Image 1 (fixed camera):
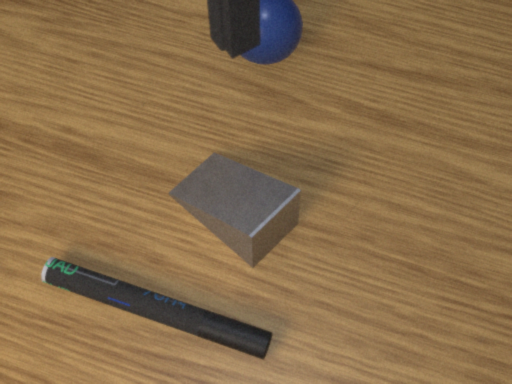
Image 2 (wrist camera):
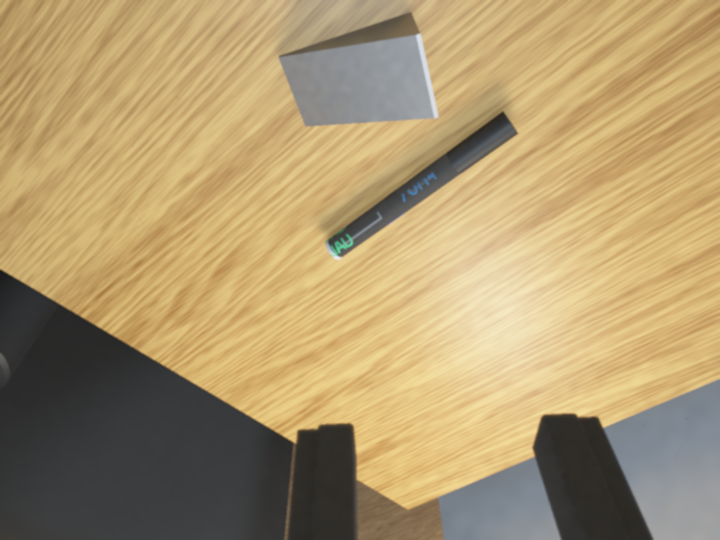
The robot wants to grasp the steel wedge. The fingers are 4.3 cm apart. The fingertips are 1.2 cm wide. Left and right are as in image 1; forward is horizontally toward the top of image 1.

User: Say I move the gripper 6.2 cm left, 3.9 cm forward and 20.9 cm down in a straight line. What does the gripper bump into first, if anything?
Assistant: Nothing
